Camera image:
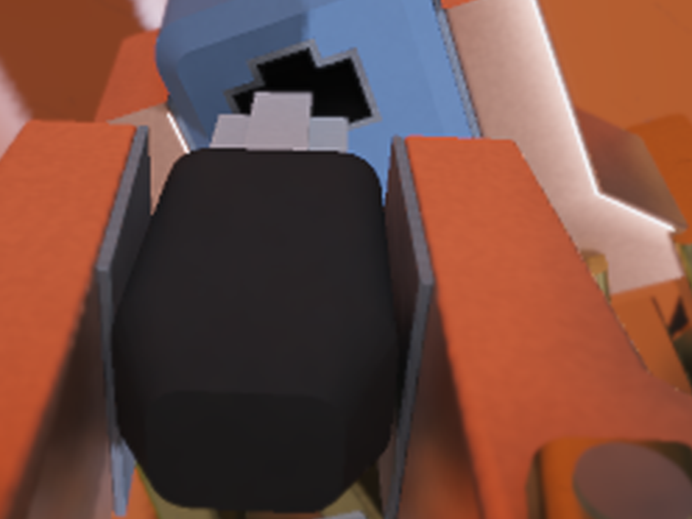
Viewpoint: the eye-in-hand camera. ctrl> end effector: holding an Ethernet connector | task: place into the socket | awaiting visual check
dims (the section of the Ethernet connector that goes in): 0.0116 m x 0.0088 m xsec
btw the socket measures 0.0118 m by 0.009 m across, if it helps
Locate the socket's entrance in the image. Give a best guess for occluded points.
[303, 105]
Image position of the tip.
[282, 148]
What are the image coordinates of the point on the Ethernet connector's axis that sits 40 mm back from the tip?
[249, 420]
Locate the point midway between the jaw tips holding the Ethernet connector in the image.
[265, 248]
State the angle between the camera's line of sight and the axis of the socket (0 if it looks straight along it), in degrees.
30°
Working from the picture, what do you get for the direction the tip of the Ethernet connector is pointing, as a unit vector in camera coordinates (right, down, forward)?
[0.06, -0.46, 0.89]
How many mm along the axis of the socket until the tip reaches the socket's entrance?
4.5 mm
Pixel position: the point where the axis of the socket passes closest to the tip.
[303, 131]
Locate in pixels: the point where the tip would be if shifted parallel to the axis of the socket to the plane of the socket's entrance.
[283, 123]
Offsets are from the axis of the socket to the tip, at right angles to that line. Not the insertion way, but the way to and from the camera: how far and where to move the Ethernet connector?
1.9 mm closer to the camera
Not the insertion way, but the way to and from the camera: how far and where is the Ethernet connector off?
1.9 mm too far from the camera
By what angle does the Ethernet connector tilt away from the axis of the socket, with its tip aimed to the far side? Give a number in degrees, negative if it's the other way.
11
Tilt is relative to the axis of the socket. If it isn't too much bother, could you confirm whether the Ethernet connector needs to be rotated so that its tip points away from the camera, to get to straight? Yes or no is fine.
No
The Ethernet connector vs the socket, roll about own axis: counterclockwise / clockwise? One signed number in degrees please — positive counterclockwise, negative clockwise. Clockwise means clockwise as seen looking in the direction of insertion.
-21
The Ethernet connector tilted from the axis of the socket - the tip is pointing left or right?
right
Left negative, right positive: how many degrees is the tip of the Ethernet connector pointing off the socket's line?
2°
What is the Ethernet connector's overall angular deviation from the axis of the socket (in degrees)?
11°
